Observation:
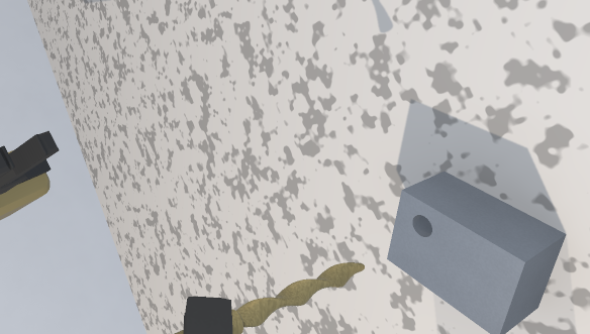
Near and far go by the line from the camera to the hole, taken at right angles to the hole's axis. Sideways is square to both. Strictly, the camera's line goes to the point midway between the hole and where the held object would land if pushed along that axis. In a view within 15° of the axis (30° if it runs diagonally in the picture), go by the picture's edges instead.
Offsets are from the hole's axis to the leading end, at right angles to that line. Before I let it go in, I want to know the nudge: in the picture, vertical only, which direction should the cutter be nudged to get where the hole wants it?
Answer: Up
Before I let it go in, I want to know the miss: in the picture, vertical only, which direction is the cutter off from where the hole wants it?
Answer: Down
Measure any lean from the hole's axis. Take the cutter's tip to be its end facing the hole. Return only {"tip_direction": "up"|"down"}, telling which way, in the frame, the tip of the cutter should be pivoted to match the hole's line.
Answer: {"tip_direction": "up"}
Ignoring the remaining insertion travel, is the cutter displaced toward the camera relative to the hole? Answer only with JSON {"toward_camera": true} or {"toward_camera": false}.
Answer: {"toward_camera": true}
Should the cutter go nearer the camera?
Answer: No
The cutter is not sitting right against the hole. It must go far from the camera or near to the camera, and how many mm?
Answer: Far from the camera, by 1.0 mm.
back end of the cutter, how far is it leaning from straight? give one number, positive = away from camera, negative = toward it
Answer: -5°
